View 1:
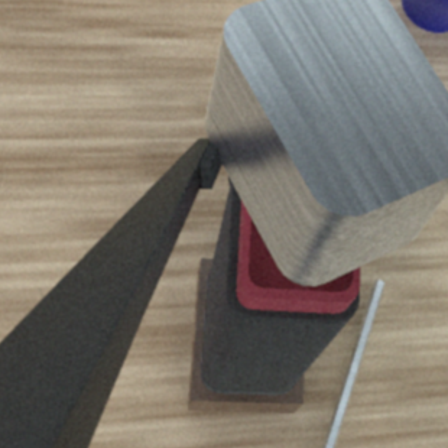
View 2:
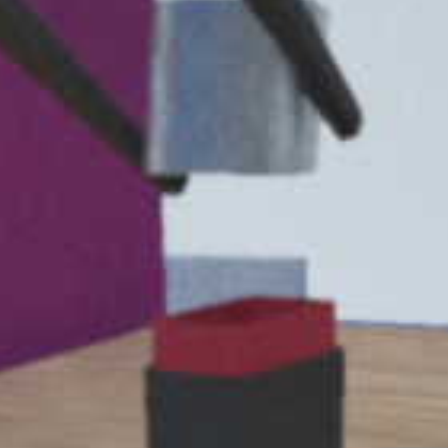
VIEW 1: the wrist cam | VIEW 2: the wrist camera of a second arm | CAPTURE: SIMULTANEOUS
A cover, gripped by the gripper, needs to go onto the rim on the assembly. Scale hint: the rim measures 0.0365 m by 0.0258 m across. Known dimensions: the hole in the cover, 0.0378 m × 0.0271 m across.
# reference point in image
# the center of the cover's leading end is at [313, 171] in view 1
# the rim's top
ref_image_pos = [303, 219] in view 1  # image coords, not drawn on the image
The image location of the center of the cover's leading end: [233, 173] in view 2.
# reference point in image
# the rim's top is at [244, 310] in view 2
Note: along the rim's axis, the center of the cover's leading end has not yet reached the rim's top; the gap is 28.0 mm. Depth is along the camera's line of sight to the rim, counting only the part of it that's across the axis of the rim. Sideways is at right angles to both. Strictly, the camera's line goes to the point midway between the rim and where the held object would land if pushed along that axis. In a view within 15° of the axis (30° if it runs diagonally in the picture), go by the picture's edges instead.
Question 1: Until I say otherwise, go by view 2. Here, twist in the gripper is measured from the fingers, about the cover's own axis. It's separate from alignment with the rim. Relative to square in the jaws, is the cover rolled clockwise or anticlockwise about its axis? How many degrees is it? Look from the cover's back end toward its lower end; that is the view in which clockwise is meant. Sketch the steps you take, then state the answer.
Across its lower end, its midline runs from [161, 171] to [307, 174]
Square in the fingers, that would run from [179, 171] to [292, 174]
So it's rolled about 31° anticlockwise
Final answer: Anticlockwise, 31°
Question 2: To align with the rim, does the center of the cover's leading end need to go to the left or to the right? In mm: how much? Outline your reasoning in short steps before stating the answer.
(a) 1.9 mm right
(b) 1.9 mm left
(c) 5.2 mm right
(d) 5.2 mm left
Lower end at [233, 173], rim at [244, 310]
Gap along the axis ≈ 28.0 mm
Pushed straight on, it lands at [235, 309]
Its miss has a component of 8.7 px to the left
Scale that way ≈ 4.64 px/mm
Offset = 8.7 / 4.64 = 1.9 mm
Final answer: a
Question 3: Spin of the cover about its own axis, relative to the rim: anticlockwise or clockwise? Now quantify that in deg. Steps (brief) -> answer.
Across its lower end, its midline runs from [161, 171] to [307, 174]
Matched to the rim, that would run from [178, 171] to [293, 174]
So it's rolled about 29° anticlockwise
Final answer: Anticlockwise, 29°
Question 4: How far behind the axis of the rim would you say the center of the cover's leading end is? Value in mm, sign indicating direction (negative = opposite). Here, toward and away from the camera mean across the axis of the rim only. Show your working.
View 2: lower end at [233, 173], rim at [244, 310]
View 1: lower end at [313, 171], rim at [303, 219]
Let g be the gap along the axis, d the offset away from view 2's camera, and s the offset to the right in view 2
s ≈ -1.9 mm
In view 2 it looks 27.8 mm out along the axis: 0.99 g + 0.16 d = 27.8
In view 1 it looks -2.0 mm across the axis (right is positive): -0.88 d + 0.48 s = -2.0
Solving: g = 27.9 mm, d = 1.2 mm
Final answer: 1.2
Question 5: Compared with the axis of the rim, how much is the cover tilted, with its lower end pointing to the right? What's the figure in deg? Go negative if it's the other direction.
-5
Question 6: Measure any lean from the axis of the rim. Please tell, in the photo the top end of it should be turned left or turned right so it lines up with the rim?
left
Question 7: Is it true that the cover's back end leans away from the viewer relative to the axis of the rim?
Yes
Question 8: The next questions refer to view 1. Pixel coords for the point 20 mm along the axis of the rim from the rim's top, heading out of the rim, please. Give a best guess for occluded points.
[318, 186]
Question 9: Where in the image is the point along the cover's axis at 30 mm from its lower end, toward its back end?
[349, 90]
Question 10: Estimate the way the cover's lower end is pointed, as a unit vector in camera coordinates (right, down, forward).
[-0.25, 0.47, 0.85]
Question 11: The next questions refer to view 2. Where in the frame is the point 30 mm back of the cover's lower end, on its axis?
[243, 12]
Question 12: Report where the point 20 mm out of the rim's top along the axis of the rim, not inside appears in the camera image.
[242, 213]
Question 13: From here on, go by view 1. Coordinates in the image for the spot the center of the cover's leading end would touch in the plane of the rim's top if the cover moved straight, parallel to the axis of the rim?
[292, 219]
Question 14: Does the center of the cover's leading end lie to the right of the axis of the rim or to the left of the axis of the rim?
Left
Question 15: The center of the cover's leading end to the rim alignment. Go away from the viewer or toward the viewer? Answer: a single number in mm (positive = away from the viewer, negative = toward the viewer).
1.0
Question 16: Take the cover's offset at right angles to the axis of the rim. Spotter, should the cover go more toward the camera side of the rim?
No
